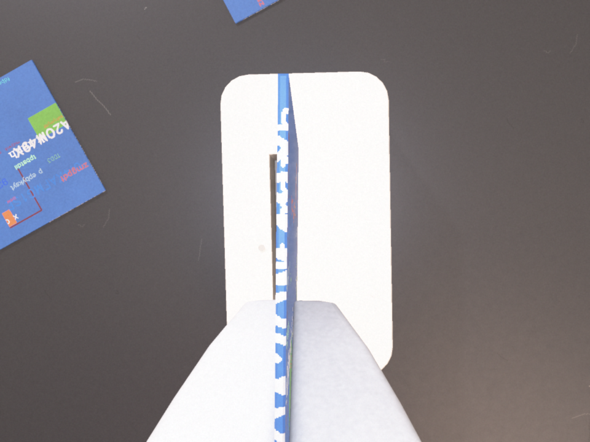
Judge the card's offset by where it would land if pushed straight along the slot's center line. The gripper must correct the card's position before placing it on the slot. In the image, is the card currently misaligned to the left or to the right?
To the right
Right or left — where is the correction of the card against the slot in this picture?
Left
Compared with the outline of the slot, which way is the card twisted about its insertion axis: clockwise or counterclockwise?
It's twisted clockwise.
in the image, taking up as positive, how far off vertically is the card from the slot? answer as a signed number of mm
-0.8 mm
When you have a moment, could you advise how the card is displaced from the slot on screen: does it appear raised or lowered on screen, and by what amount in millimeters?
Lowered, 0.8 mm
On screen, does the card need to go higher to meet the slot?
Yes
